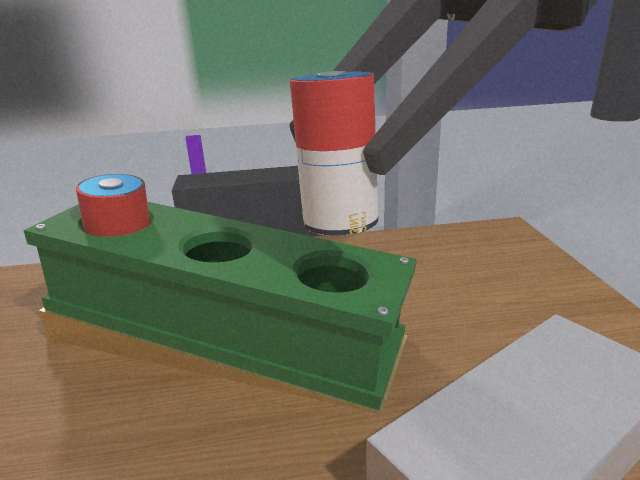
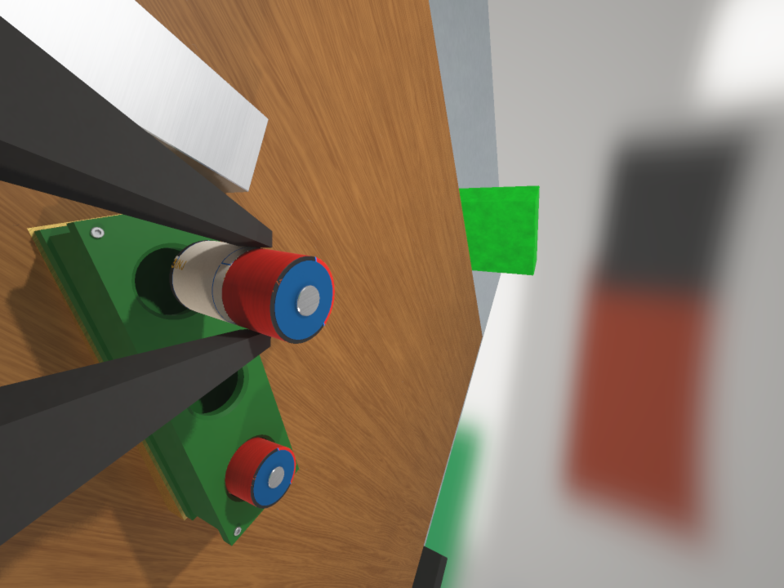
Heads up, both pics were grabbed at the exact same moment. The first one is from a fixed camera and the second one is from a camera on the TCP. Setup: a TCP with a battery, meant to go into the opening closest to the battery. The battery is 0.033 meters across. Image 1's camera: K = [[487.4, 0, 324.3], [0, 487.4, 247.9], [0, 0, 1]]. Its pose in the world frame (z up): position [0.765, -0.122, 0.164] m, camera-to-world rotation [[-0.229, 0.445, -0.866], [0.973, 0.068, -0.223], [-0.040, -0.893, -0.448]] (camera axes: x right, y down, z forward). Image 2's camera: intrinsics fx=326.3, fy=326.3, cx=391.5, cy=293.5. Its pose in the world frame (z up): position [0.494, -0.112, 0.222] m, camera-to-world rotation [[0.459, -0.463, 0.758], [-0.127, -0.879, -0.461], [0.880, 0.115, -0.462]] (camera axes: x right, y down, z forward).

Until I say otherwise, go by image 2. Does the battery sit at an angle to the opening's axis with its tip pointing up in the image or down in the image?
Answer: Up
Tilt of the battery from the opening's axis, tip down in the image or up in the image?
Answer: Up
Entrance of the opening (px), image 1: (333, 269)
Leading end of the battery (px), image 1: (340, 221)
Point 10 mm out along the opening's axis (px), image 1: (334, 251)
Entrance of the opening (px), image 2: (177, 281)
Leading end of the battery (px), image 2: (207, 276)
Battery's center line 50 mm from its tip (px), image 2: (285, 295)
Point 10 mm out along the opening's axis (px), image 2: (188, 281)
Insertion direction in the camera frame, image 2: [-0.87, -0.02, 0.50]
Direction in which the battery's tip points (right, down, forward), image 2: [-0.87, -0.17, 0.47]
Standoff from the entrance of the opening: 26 mm
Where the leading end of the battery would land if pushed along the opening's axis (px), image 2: (177, 276)
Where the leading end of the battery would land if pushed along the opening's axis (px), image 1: (336, 271)
